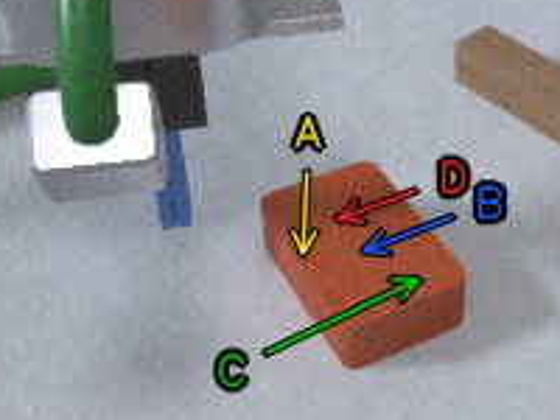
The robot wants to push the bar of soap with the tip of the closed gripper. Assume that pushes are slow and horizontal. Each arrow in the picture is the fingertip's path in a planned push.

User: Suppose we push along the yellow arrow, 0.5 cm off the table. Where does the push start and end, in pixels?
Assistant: From (306, 171) to (303, 253)

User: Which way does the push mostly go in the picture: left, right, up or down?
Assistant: down

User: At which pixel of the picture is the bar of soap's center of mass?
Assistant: (360, 258)

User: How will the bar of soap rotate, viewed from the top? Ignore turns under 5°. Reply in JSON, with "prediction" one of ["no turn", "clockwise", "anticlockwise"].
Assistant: {"prediction": "anticlockwise"}
